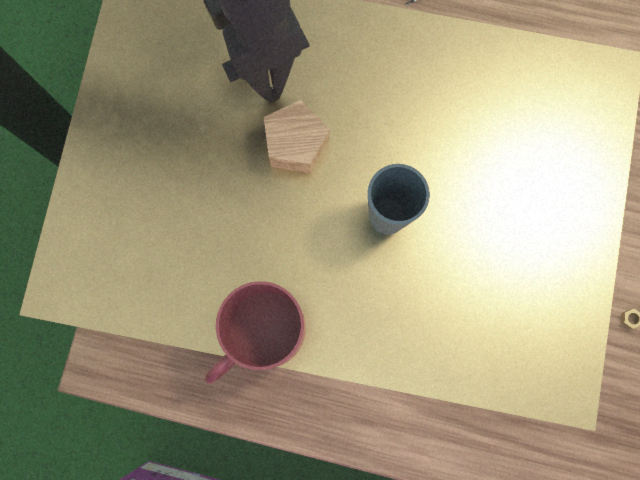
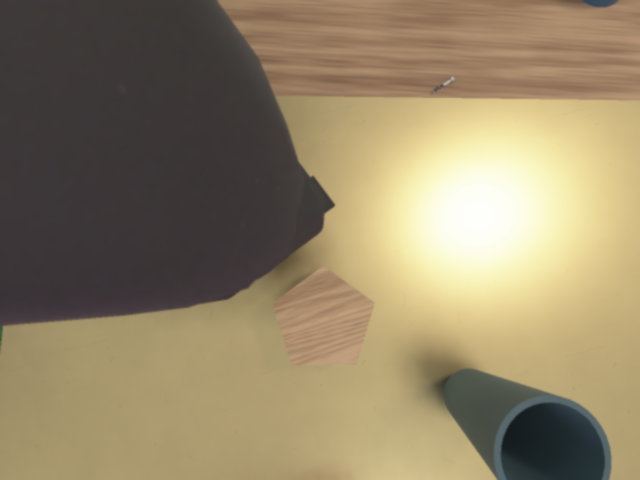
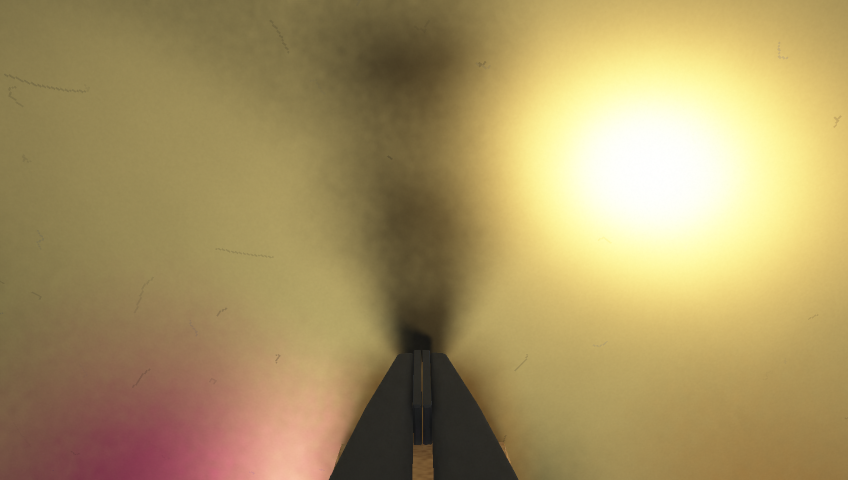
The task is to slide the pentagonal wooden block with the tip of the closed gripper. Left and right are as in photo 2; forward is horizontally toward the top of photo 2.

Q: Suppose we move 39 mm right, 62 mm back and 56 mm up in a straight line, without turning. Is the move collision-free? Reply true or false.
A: false
